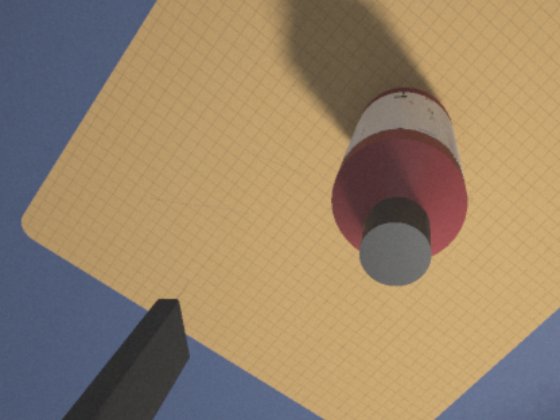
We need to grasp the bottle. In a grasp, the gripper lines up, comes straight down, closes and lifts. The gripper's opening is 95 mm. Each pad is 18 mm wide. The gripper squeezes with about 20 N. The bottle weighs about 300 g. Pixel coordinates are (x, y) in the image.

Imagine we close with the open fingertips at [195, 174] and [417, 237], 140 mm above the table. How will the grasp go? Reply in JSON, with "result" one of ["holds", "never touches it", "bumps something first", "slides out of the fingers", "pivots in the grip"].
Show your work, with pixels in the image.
Way in: a finger hits the bottle at [431, 249].
Answer: {"result": "bumps something first"}
